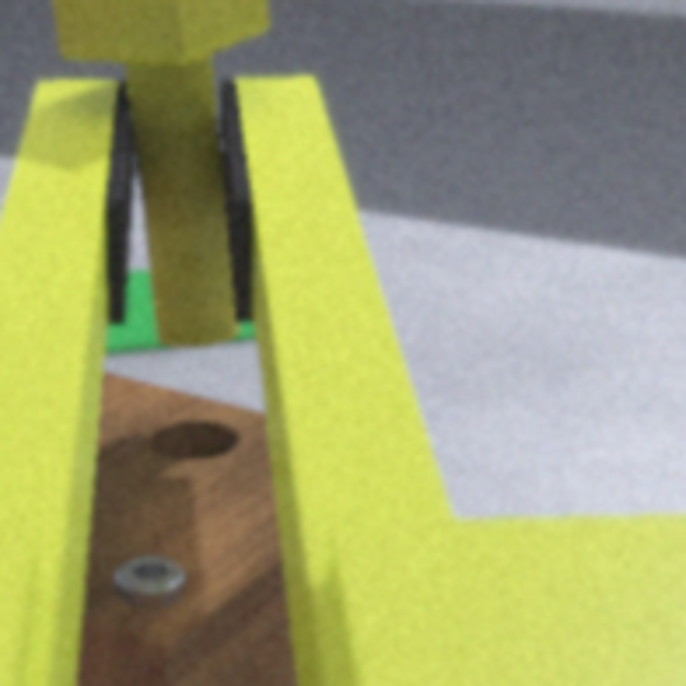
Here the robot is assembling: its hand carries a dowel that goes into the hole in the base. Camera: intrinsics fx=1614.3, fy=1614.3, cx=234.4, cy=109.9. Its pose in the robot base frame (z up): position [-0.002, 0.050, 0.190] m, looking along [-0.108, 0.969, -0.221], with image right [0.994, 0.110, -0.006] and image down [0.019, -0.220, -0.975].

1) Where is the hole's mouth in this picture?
[192, 439]
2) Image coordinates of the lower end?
[198, 332]
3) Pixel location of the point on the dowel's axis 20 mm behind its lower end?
[177, 146]
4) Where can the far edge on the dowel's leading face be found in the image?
[198, 316]
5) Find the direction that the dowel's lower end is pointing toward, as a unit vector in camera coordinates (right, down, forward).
[0.10, 0.96, 0.25]
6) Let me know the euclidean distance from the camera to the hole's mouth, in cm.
16.8 cm
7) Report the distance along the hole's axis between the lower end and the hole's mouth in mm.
9.8 mm
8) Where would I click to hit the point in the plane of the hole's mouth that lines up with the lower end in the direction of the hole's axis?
[199, 420]
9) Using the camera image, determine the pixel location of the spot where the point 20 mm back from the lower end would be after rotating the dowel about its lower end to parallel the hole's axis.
[196, 144]
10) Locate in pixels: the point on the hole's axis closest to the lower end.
[191, 348]
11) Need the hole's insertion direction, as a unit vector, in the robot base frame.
[0.00, 0.00, -1.00]
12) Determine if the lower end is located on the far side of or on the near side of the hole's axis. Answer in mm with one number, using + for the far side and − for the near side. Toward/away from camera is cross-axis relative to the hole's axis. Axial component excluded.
4.6
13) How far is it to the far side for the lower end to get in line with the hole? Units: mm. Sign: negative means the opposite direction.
-4.6
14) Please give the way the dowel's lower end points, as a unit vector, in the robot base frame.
[0.09, 0.04, -1.00]
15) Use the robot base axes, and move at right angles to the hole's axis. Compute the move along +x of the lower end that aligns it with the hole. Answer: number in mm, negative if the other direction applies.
-0.1
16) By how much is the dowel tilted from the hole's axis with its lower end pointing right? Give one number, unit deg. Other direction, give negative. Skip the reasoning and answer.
5.3
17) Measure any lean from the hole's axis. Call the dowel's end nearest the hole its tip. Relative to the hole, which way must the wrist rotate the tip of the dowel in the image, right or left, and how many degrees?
Left, 5.3 degrees
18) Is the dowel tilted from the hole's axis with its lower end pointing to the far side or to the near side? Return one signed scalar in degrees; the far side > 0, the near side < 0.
1.6
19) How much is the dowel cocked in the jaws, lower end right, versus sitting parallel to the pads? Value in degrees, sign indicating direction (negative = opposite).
5.3
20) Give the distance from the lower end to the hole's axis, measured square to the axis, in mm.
4.7 mm
